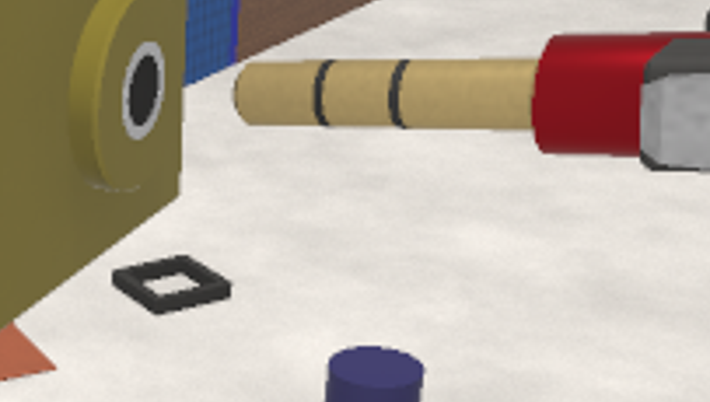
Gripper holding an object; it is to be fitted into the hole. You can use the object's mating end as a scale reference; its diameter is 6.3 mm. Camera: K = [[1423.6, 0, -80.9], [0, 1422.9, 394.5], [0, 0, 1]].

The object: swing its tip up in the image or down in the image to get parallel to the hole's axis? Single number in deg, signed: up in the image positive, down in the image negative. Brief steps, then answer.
Tip at [243, 93]
30 mm back along its center line: [552, 94]
If it were straight, that would be at [557, 129]
The difference has a component of 33.6 px up in the image
At about 11.59 px/mm, that's 33.6 / 11.59 = 2.9 mm
Its back end leans asin(2.9 / 30) = 6° that way, so its tip points down in the image
Answer: 6
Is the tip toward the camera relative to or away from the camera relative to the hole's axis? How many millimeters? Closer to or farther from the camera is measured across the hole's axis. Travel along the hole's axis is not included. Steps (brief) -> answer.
Tip at [243, 93], hole at [143, 90]
Gap along the axis ≈ 5.7 mm
Pushed straight in, it lands at [191, 86]
Its miss has a component of 46.6 px away from the camera
Scale that way ≈ 3.99 px/mm
Offset = 46.6 / 3.99 = 11.7 mm
Answer: away, 11.7 mm
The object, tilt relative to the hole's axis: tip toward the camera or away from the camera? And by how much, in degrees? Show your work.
If it were straight, the object would be seen about 70° from end-on
It's seen about 62° from end-on
Its back end leans 70 - 62 = 8° toward the camera, so its tip points away from the camera
Answer: away, 8 degrees
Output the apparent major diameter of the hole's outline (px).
73 px
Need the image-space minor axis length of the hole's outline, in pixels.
29 px
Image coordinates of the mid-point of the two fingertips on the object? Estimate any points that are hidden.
[685, 76]
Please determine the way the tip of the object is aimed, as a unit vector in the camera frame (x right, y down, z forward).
[-0.76, -0.14, 0.64]
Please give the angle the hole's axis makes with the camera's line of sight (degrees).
66 degrees
